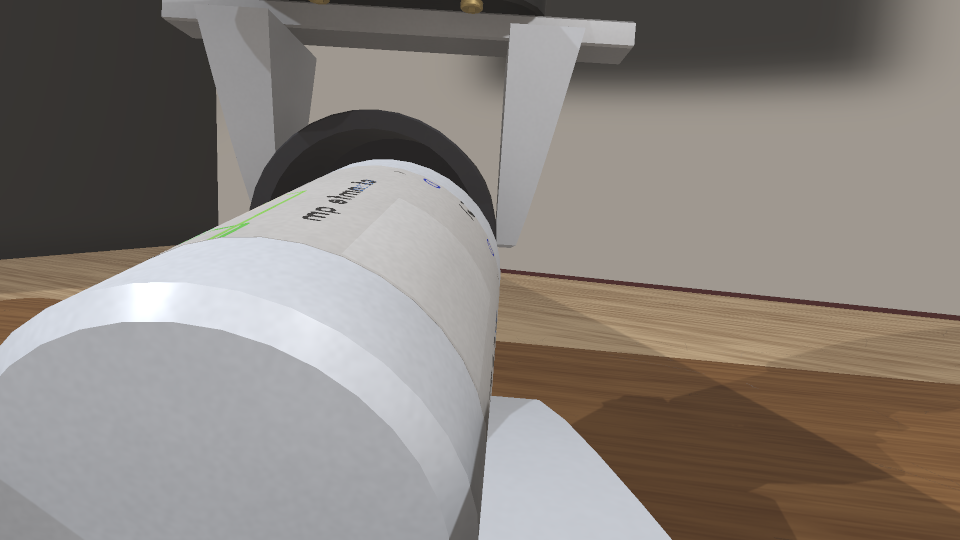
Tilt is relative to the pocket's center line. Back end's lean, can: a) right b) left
b
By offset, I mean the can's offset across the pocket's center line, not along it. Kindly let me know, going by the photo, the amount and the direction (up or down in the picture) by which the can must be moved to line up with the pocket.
Up, 5 mm
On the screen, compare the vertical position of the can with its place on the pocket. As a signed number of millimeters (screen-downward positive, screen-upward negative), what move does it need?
-5 mm
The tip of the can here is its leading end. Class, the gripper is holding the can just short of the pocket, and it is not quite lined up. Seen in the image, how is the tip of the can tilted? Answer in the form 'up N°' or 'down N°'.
up 10°
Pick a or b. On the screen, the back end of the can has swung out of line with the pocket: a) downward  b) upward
a
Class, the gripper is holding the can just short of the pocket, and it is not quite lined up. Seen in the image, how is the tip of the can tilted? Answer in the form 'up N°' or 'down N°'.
up 10°
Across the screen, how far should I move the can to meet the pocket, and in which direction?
5 mm to the left
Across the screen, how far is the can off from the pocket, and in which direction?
5 mm to the right
